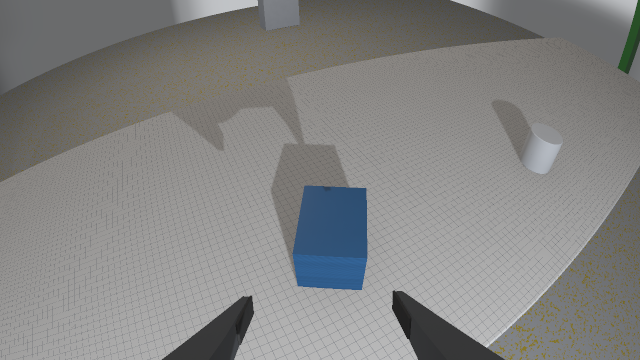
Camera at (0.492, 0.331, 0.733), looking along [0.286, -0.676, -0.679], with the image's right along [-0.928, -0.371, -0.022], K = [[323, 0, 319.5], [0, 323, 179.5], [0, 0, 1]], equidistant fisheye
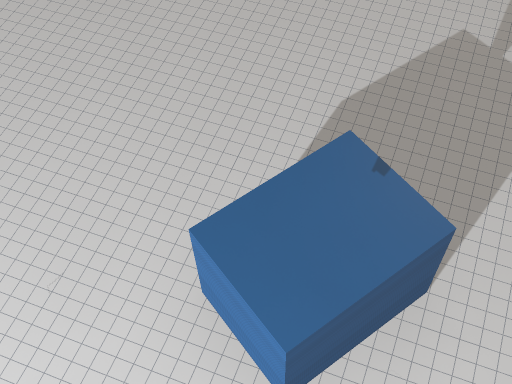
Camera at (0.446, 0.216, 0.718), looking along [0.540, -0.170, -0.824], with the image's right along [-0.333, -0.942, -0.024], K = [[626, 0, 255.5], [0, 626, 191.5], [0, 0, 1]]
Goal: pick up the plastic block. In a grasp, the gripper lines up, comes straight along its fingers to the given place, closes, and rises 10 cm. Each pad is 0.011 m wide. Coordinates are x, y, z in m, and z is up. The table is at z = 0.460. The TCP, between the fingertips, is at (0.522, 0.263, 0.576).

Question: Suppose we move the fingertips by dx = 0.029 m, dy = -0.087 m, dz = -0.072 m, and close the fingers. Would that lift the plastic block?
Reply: Yes.

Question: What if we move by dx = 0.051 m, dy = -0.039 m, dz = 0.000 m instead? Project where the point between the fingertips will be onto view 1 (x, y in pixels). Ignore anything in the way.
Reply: (270, 224)

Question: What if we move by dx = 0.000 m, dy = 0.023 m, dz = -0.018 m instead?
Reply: (307, 352)

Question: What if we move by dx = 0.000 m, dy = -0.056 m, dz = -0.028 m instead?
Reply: (353, 252)

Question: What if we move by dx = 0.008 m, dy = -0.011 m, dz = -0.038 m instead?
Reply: (319, 310)
